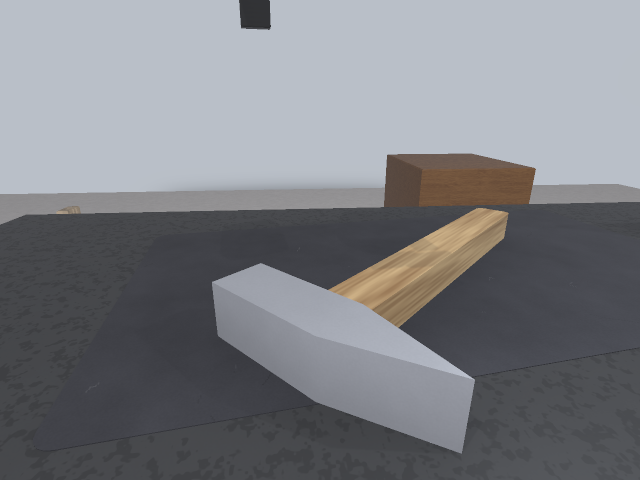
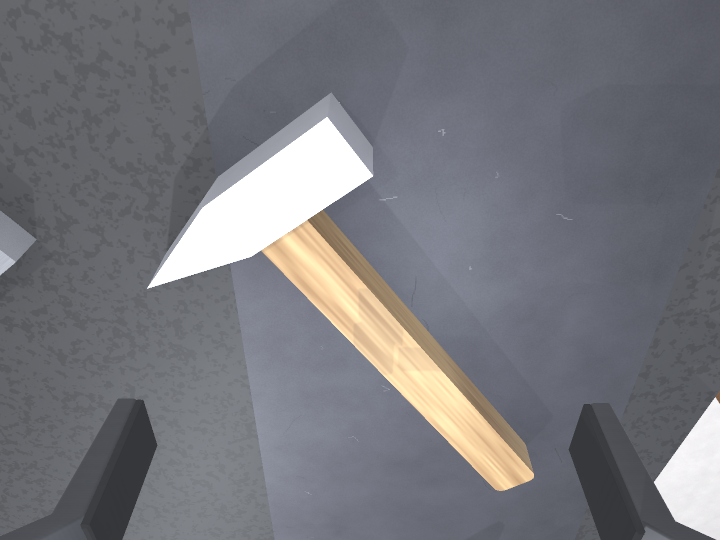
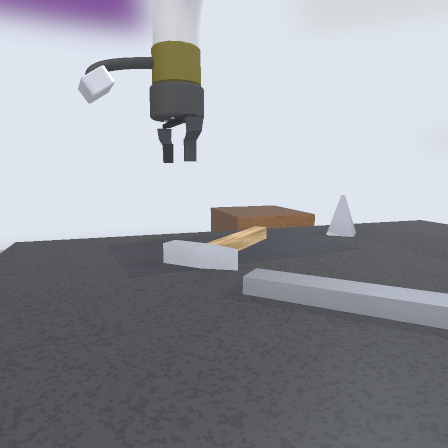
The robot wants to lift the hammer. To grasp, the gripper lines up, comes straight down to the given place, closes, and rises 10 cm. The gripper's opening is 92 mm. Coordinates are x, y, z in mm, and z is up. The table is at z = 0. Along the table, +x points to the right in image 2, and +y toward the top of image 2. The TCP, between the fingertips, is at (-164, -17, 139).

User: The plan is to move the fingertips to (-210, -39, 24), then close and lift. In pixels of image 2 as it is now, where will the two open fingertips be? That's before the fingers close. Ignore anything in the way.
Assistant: (139, 235) and (365, 237)

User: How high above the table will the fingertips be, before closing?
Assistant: 24 mm

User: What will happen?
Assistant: It's held firmly, and lifts cleanly.
